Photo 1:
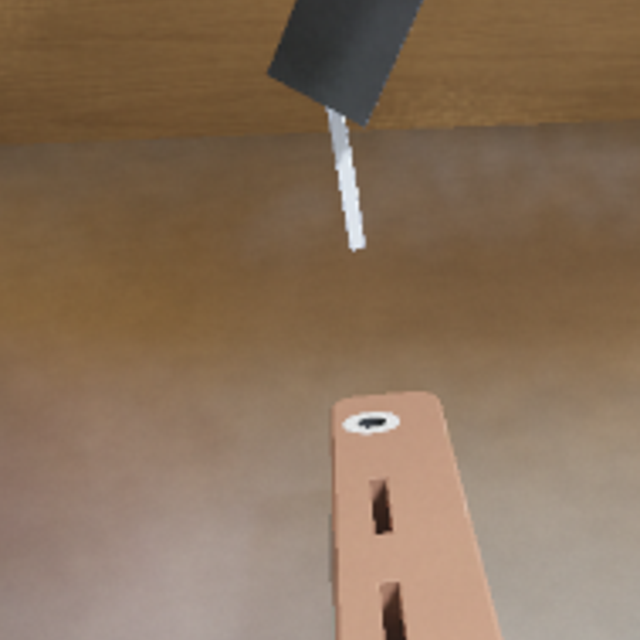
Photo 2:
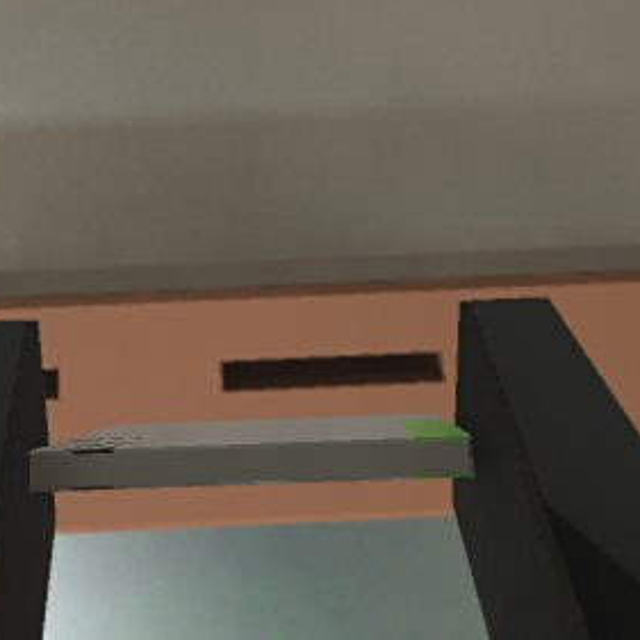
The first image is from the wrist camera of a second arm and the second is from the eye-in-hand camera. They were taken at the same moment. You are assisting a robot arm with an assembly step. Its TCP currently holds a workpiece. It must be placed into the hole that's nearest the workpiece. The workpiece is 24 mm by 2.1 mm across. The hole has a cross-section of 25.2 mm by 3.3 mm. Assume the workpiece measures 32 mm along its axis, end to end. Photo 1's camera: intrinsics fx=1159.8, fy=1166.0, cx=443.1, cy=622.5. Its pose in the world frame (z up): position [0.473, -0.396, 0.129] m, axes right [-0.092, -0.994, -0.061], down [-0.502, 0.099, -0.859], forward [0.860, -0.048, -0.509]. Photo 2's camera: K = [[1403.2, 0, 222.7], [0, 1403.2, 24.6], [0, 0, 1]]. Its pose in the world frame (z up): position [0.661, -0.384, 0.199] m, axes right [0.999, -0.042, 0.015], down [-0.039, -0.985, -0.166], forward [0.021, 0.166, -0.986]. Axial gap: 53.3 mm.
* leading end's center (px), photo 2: (277, 433)
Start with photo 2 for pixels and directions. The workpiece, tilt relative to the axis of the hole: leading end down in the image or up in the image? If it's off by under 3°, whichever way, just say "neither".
down
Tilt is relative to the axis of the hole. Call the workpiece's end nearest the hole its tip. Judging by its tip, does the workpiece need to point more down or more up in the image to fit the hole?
up
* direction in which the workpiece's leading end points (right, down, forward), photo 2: [0.09, 0.23, 0.97]
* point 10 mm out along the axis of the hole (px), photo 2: (342, 378)
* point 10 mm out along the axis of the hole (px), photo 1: (375, 455)
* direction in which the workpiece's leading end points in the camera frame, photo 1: [0.12, 0.80, 0.59]
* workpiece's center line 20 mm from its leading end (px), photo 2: (260, 450)
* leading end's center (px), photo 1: (355, 224)
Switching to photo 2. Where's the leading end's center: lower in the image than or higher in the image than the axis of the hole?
lower
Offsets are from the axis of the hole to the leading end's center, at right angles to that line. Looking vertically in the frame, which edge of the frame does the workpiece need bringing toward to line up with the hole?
The top edge
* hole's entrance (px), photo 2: (333, 370)
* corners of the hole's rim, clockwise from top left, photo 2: (221, 361), (443, 351), (445, 380), (223, 390)
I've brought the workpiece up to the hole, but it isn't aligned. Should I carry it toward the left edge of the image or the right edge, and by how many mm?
The right edge, 9 mm
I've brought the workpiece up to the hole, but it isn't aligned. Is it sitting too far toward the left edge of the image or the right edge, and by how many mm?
The left edge, 9 mm
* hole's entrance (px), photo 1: (380, 504)
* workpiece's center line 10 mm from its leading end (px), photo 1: (344, 160)
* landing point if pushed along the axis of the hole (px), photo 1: (384, 525)
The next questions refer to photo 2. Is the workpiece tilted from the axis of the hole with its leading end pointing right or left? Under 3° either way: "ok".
right
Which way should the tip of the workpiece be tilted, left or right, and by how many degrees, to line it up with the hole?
Left, 6 degrees
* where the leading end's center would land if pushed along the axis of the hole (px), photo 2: (252, 376)
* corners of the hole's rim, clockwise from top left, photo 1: (369, 478), (385, 477), (392, 532), (374, 534)
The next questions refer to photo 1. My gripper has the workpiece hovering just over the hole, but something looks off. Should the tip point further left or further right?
Further left.
